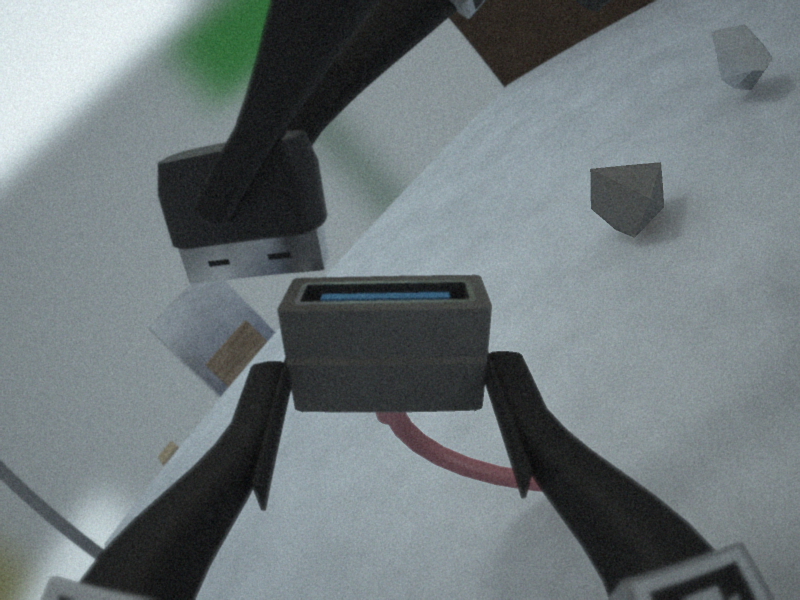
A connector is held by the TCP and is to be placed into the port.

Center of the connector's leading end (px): (257, 270)
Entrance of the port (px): (384, 291)
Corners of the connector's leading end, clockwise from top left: (201, 269), (329, 255), (324, 270), (189, 284)
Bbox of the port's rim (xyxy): [299, 282, 470, 302]
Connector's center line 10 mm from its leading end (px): (246, 225)
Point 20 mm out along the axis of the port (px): (380, 184)
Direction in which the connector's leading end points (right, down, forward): [0.10, 0.85, 0.51]
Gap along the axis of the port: 1.5 mm
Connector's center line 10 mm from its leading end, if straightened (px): (251, 224)
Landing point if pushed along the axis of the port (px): (258, 276)
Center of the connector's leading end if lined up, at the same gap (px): (384, 284)
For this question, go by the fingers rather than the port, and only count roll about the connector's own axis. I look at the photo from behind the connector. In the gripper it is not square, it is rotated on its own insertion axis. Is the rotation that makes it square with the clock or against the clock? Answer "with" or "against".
with
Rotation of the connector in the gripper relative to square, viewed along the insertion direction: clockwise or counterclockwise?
Counterclockwise
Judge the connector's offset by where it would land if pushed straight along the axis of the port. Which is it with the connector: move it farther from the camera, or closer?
Move it closer to the camera, 13.9 mm.
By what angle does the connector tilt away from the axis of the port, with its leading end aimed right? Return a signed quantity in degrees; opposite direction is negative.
5
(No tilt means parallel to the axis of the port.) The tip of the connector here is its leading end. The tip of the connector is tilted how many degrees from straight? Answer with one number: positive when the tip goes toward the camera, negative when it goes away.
-4°
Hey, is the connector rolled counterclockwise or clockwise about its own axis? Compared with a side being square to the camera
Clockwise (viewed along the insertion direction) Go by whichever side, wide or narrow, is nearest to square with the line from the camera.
Clockwise
